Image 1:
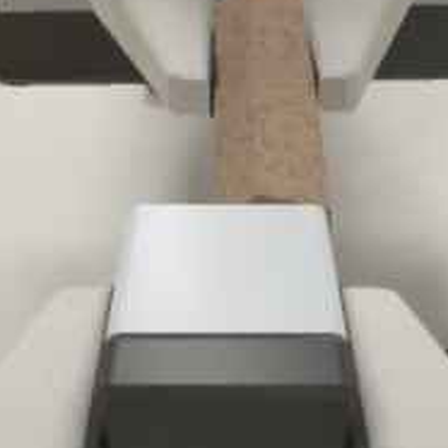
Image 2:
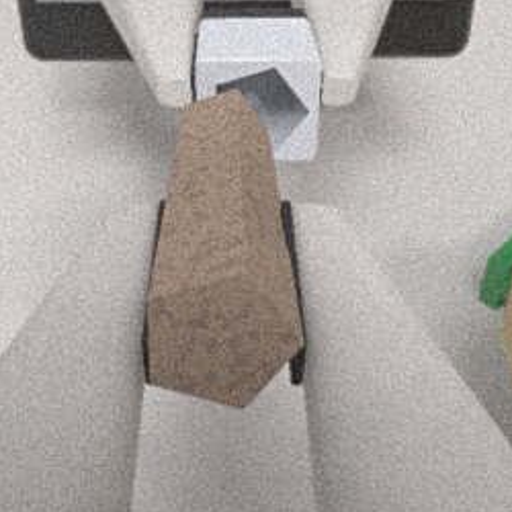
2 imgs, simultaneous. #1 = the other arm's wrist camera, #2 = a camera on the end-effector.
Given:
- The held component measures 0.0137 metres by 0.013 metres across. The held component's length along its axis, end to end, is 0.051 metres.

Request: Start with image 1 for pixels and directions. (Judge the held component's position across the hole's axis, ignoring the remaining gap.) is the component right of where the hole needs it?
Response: yes
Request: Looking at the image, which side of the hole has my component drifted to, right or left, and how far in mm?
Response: Right, 6 mm
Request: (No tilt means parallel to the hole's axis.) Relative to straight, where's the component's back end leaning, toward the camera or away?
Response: It's leaning toward the camera.
